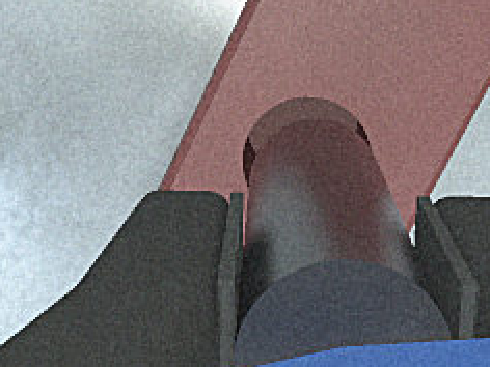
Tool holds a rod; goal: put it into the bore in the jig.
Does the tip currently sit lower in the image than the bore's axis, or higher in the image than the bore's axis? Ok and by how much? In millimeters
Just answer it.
0.1 mm lower
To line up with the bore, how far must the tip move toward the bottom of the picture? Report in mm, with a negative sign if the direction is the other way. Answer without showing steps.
-0.1
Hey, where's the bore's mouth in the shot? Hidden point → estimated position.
(307,161)
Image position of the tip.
(314,183)
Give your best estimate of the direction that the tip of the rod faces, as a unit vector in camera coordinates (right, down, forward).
[0.01, -0.30, 0.95]
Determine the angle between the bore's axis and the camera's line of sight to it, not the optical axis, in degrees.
11.8
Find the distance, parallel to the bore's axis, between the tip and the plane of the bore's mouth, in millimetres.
Unclear from nearly end-on: roughly 10 to 26 mm. A side view would help.
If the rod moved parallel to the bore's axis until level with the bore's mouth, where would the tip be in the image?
(311,162)
